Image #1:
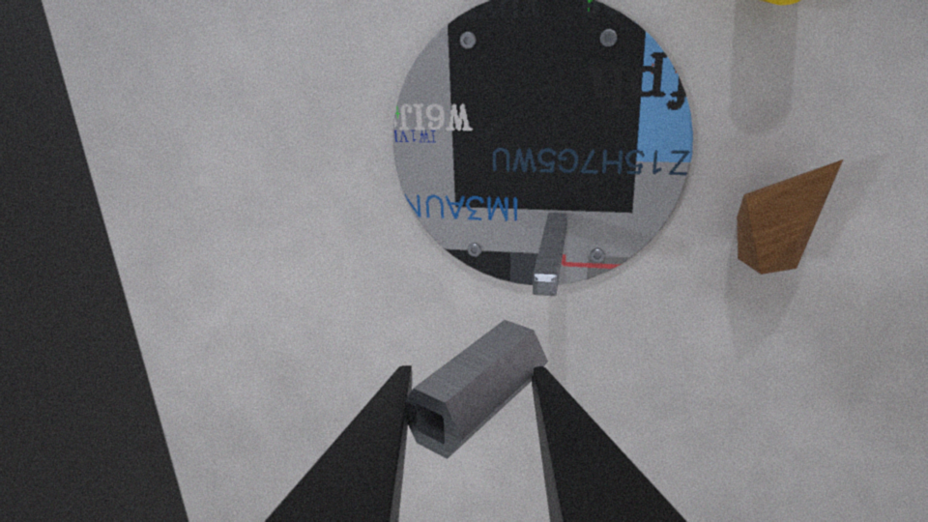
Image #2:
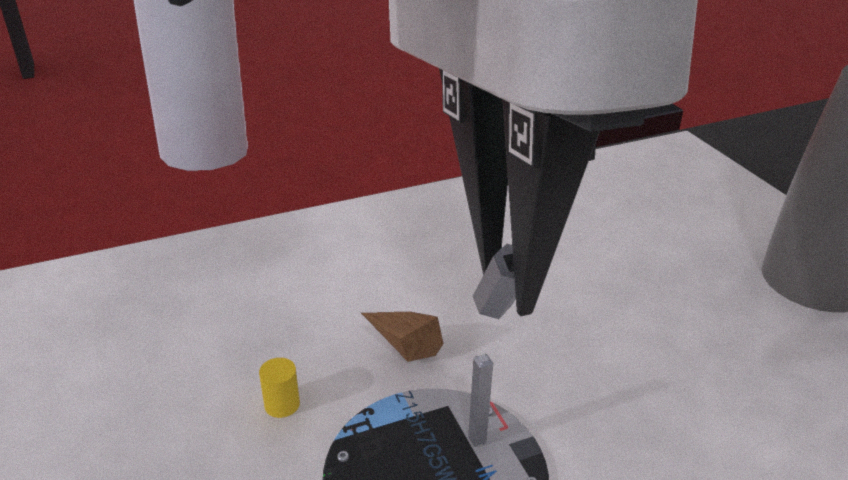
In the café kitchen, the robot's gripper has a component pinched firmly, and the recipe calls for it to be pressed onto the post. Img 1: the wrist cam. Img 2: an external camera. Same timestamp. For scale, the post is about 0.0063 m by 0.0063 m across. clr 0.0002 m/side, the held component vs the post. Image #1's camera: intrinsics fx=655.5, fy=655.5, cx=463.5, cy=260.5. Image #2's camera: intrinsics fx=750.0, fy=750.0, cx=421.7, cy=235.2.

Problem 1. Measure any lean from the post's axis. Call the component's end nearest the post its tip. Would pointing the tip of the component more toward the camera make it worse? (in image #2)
No
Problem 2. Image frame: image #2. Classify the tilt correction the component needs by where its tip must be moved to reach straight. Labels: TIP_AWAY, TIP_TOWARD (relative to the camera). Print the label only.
TIP_TOWARD
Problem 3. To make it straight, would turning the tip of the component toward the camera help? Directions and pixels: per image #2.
Yes
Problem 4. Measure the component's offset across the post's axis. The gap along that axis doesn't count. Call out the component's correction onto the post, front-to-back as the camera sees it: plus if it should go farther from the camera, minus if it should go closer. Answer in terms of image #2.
+2.4 mm
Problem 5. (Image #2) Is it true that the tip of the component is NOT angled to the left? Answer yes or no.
no
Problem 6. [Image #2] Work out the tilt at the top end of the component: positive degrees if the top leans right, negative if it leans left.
+12.6°
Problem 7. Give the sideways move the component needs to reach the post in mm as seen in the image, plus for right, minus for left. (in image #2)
-1.4 mm
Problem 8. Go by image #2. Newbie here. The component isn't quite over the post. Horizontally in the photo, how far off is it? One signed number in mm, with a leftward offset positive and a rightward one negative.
-1.4 mm
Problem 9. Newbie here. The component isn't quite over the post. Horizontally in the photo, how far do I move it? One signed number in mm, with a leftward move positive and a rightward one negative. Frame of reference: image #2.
+1.4 mm
